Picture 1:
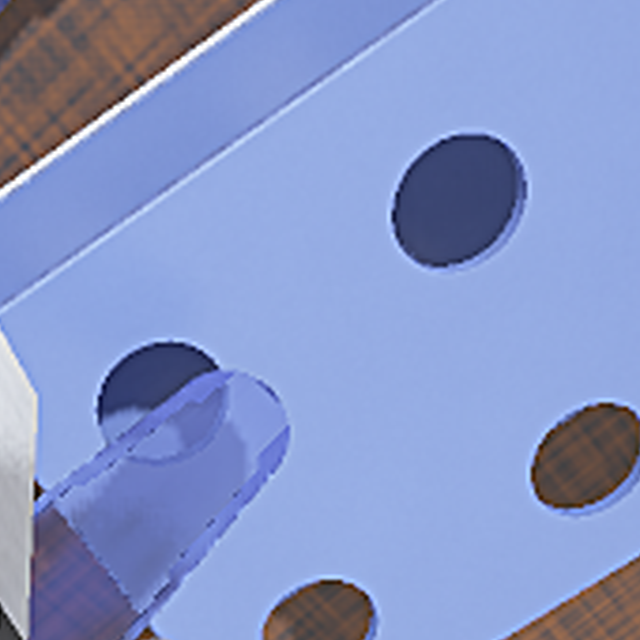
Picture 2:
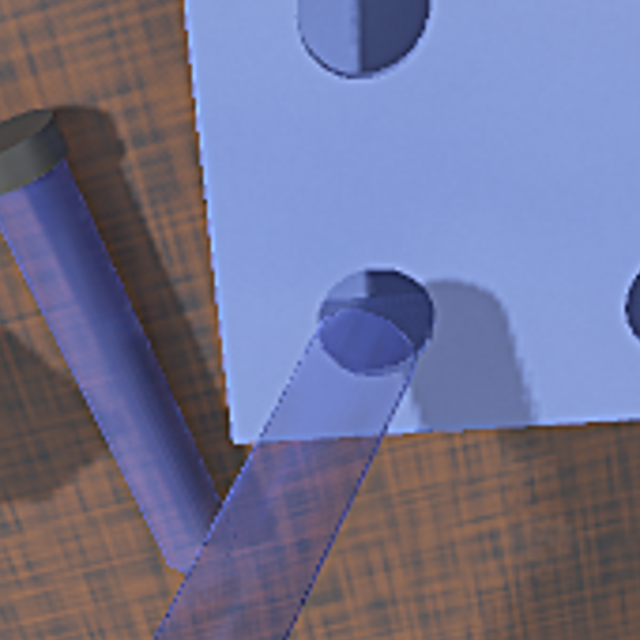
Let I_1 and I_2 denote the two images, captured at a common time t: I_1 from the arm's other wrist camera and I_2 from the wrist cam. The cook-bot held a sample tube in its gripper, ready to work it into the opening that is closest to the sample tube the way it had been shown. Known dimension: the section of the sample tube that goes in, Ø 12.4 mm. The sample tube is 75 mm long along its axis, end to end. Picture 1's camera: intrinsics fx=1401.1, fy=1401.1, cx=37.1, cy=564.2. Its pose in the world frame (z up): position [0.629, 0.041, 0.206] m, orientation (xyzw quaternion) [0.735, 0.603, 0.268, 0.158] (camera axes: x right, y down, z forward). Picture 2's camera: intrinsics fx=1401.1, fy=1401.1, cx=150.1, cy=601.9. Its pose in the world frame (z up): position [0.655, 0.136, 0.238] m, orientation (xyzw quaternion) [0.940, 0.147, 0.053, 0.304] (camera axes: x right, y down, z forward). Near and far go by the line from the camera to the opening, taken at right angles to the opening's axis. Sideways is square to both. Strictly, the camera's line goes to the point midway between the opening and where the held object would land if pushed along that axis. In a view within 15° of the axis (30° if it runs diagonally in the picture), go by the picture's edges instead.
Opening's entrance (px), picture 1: (162, 405)
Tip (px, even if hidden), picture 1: (230, 428)
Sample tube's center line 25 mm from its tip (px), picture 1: (155, 500)
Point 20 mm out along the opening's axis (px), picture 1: (206, 482)
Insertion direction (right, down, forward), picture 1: [-0.14, -0.48, 0.87]
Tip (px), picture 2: (368, 345)
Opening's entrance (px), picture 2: (376, 323)
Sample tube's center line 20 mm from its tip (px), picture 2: (302, 476)
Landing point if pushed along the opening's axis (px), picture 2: (365, 289)
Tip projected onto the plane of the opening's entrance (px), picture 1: (193, 373)

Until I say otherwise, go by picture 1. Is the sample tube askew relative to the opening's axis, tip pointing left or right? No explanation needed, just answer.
Right

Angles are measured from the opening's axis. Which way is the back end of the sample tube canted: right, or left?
It's canted left.

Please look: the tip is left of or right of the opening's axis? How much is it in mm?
4.7 mm right

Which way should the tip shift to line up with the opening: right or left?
Left

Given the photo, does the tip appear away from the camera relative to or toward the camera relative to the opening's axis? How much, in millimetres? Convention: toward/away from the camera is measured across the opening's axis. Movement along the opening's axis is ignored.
1.3 mm toward

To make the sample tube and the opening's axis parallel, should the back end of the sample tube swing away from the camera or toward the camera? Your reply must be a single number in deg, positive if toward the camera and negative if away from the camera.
-23

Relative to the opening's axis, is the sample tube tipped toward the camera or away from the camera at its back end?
Toward
